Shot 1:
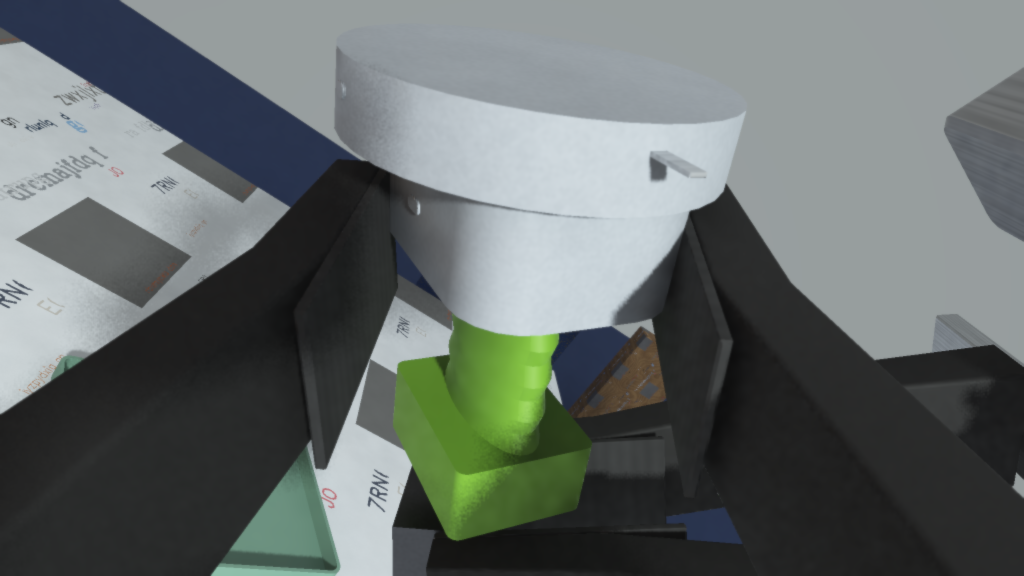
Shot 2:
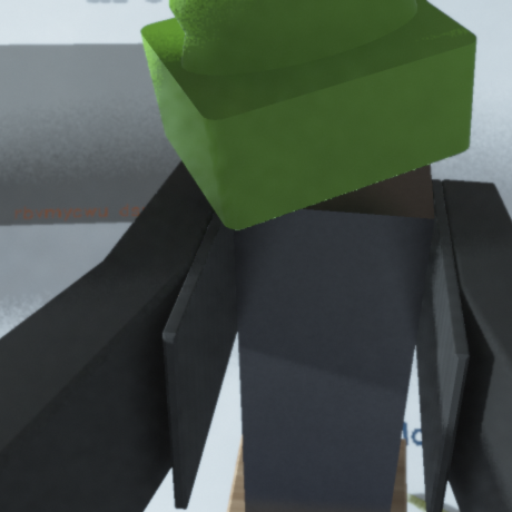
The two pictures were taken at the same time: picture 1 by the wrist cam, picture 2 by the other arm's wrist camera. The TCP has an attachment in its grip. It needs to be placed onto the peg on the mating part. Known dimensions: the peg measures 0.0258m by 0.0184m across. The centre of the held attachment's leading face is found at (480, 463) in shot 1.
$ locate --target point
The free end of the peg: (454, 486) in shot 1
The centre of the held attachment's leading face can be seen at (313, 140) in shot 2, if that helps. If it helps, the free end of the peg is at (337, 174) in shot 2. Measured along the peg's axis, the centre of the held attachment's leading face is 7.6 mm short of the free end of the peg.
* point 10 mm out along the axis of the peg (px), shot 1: (455, 441)
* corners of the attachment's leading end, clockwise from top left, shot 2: (161, 131), (378, 65), (475, 150), (230, 235)
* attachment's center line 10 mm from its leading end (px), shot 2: (306, 66)
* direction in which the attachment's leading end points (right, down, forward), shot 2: [0.05, 0.70, 0.71]
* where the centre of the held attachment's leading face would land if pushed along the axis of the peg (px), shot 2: (311, 193)
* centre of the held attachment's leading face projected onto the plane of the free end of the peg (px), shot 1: (479, 498)
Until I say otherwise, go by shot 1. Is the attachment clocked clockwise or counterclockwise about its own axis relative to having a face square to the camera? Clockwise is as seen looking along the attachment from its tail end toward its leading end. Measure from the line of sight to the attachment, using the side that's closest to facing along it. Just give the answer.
counterclockwise
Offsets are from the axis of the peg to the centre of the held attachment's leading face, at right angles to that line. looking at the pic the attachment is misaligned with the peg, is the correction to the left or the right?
to the left
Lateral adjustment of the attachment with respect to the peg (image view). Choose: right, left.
Left
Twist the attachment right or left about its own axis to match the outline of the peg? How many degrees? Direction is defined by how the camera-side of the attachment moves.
30° left
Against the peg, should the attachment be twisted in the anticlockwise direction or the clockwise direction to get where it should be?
clockwise
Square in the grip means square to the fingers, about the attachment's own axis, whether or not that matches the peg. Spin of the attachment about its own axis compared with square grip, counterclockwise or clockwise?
counterclockwise
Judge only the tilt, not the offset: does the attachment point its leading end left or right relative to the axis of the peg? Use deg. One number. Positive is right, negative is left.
-5
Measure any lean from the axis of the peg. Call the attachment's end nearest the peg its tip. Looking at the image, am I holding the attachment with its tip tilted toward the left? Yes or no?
Yes
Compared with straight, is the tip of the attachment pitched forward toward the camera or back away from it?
The tip is pitched back away from the camera.
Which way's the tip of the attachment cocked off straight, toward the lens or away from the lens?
Away
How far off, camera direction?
3.6 mm too close to the camera.
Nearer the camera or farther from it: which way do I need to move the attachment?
Farther from it.
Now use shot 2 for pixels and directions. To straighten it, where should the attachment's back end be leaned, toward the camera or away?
It should be leaned away from the camera.
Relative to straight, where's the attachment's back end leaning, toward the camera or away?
It's leaning toward the camera.
